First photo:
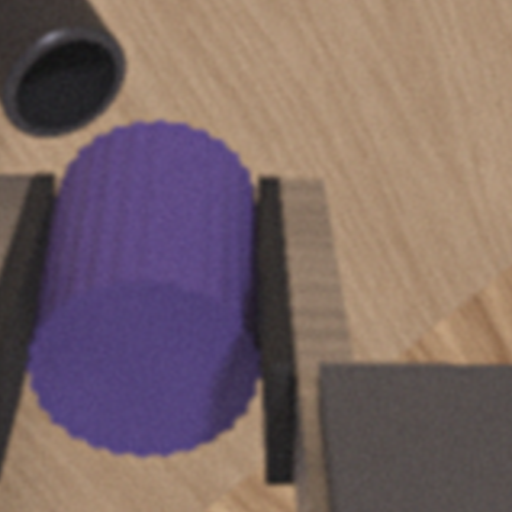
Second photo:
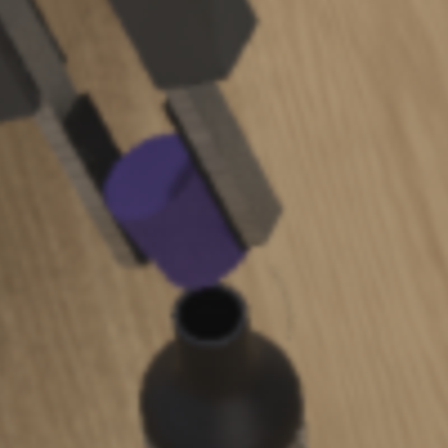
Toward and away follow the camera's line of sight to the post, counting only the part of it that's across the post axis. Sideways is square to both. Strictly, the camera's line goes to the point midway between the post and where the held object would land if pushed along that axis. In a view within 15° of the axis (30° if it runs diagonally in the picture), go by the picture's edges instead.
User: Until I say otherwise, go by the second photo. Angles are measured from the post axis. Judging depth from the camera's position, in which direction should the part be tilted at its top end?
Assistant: Toward the camera's position
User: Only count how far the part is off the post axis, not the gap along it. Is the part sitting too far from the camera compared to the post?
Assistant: Yes
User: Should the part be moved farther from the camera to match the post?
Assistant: No
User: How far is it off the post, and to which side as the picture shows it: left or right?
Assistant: 1.3 mm to the right
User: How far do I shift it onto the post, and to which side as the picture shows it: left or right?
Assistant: 1.3 mm to the left
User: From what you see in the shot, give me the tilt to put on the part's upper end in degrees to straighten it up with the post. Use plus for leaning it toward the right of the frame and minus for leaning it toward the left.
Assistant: 24.9°
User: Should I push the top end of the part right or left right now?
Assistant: Right
